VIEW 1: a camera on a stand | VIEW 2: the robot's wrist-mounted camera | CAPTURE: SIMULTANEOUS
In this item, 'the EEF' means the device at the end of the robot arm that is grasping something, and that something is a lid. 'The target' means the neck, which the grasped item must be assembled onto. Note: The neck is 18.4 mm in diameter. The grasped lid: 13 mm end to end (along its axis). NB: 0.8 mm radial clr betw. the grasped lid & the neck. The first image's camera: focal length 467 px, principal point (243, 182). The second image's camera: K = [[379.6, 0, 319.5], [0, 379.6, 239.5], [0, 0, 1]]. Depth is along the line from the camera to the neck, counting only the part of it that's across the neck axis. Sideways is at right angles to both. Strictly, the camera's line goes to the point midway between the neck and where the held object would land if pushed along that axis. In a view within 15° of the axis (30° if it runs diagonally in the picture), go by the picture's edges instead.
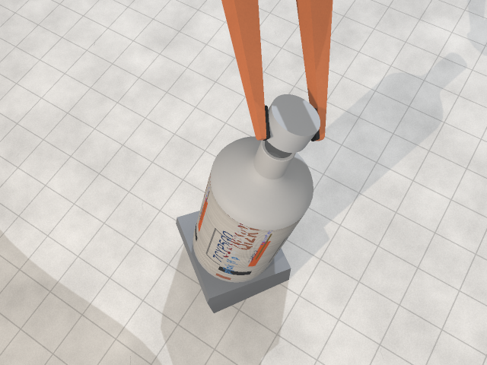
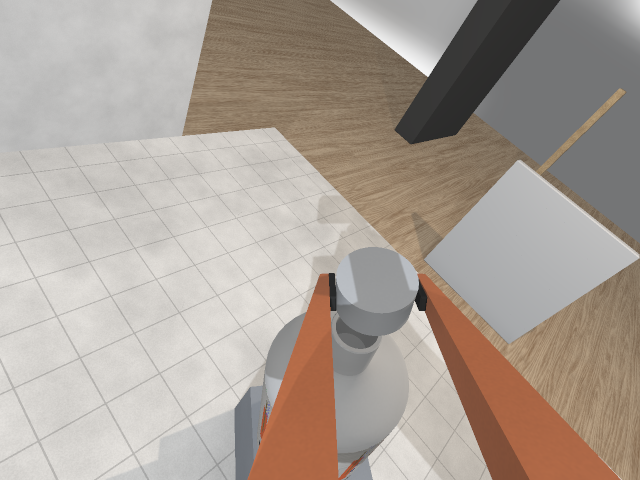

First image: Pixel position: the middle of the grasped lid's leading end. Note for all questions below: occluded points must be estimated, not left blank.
(284, 132)
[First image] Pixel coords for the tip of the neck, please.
(279, 145)
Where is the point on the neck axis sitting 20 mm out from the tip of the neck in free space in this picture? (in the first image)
(290, 121)
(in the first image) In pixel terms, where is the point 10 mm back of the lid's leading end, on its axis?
(293, 118)
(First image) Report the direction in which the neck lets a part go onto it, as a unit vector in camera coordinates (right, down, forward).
[-0.20, 0.51, 0.84]
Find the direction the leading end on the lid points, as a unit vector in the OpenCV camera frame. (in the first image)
[-0.35, 0.52, 0.78]
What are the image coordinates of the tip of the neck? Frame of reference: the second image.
(357, 328)
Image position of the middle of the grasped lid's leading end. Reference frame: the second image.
(372, 302)
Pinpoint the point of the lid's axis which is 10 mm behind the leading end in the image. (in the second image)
(376, 283)
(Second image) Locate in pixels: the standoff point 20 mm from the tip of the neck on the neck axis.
(372, 295)
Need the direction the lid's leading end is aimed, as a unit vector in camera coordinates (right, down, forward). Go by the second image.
[0.00, 0.68, 0.74]
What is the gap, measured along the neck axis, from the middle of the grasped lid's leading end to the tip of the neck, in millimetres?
13.9 mm
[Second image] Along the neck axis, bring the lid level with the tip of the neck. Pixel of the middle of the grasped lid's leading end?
(362, 324)
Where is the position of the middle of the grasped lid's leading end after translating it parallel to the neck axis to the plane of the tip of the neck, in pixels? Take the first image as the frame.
(276, 148)
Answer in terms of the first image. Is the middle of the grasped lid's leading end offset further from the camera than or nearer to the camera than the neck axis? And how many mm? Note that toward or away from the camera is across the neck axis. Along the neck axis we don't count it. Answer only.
Nearer, 2.6 mm
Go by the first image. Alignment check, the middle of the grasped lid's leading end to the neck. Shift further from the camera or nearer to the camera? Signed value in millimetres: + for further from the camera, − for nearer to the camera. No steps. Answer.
2.6
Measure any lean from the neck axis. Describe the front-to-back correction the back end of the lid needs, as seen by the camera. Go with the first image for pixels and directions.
Leaning toward the camera
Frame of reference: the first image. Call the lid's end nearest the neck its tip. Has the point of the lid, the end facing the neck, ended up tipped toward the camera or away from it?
Toward the camera
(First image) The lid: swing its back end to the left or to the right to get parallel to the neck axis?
Left
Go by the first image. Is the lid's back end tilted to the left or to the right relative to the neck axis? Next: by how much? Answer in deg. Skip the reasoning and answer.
Right, 7 degrees
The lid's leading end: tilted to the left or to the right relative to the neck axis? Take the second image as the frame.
Right
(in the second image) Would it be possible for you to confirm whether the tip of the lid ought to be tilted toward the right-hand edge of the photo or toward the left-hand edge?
It ought to be tilted toward the left-hand edge.
